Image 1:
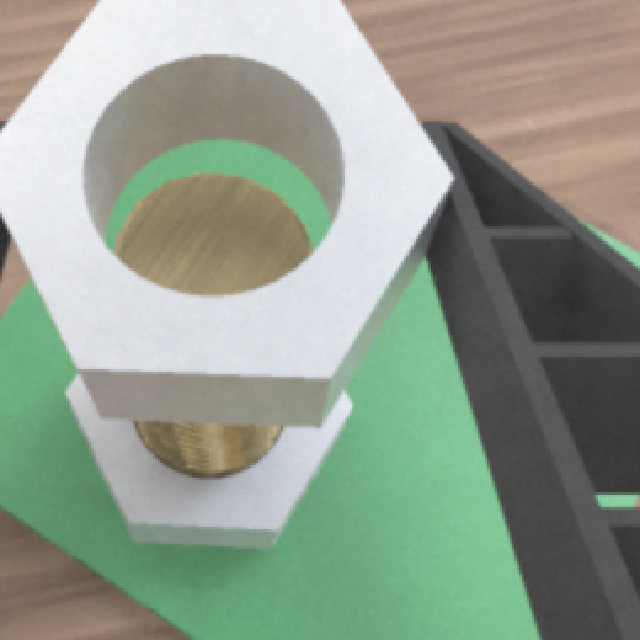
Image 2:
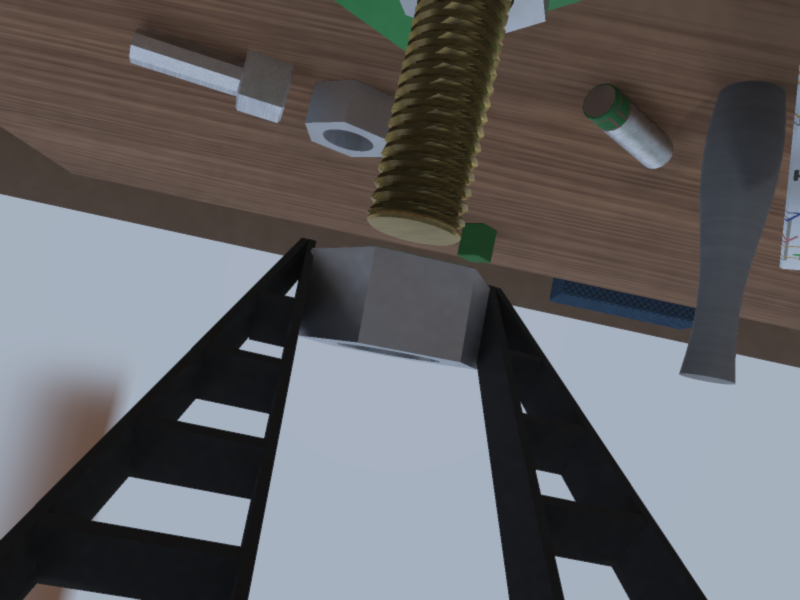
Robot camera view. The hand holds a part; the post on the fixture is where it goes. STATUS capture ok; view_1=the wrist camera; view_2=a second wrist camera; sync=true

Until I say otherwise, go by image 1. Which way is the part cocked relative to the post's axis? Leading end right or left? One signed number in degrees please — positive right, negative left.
2
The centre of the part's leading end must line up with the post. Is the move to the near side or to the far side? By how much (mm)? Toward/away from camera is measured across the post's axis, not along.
Far side, 0.8 mm
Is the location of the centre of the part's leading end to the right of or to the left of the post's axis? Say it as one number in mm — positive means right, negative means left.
0.5
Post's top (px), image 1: (213, 265)
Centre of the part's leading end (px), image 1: (219, 244)
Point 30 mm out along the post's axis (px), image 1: (217, 160)
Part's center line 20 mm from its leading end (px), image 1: (213, 172)
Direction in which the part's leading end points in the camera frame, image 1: [0.04, 0.40, 0.92]
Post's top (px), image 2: (413, 231)
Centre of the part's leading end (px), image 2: (403, 268)
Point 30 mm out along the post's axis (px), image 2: (385, 354)
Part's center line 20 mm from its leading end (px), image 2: (388, 351)
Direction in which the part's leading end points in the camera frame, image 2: [0.18, -0.98, 0.13]
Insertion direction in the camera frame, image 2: [0.22, -0.97, 0.13]
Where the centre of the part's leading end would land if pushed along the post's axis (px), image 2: (412, 230)
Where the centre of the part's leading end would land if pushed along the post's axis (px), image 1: (217, 272)
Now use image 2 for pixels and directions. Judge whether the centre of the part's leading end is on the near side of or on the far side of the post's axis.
Near side
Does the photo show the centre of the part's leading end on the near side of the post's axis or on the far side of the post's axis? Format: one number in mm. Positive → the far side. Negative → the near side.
-0.9
